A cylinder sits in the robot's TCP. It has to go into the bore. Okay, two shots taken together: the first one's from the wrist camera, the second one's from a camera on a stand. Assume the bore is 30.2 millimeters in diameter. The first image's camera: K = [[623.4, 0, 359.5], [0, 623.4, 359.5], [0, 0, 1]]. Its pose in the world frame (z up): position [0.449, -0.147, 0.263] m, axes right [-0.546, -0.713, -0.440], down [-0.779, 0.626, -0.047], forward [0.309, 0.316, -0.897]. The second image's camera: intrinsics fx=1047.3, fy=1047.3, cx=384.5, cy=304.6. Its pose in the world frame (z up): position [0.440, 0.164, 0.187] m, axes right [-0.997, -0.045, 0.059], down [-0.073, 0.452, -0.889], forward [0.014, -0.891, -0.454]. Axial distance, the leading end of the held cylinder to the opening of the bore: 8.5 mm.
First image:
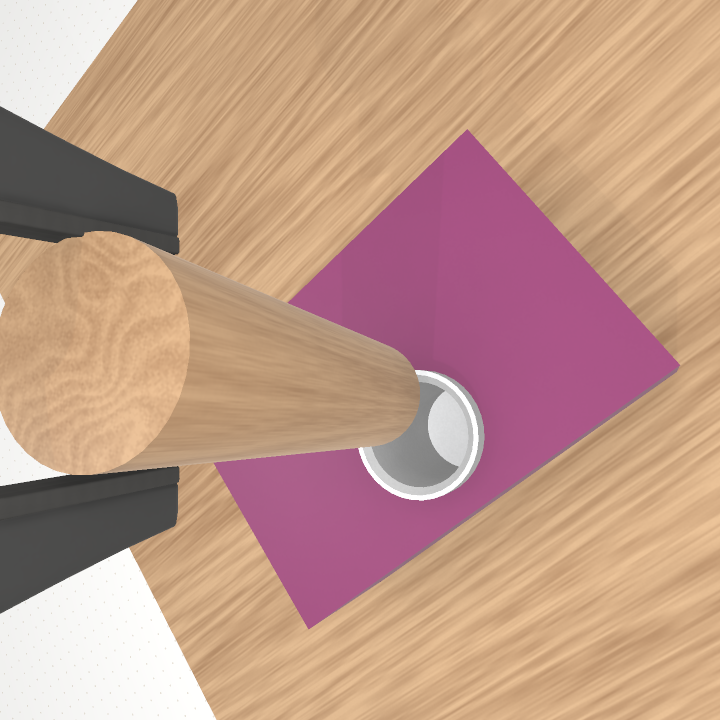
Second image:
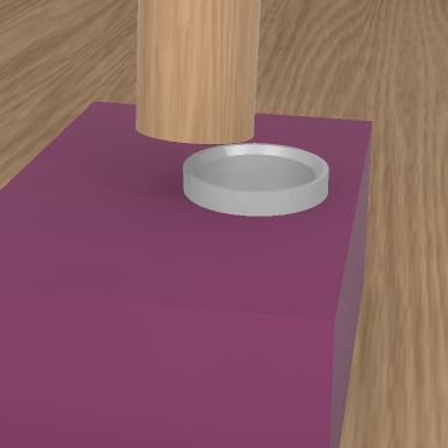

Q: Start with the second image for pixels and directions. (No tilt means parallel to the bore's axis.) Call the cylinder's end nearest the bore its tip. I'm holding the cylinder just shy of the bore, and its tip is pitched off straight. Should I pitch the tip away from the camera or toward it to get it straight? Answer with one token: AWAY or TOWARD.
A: AWAY
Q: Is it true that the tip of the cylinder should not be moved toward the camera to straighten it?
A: Yes
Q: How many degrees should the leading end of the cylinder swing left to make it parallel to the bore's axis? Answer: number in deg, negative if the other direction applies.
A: -3
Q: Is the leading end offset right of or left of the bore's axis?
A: left
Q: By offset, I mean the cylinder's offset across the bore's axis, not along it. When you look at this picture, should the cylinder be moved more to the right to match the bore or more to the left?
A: right
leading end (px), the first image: [369, 394]
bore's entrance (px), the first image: [414, 434]
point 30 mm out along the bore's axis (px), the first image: [370, 442]
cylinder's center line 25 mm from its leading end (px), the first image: [337, 389]
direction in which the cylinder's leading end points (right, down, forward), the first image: [0.33, 0.10, 0.94]
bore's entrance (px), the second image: [256, 166]
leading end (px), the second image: [195, 131]
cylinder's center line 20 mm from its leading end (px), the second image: [198, 50]
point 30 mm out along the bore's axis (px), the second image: [256, 49]
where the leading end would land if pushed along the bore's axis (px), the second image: [195, 163]
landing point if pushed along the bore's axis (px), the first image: [382, 394]
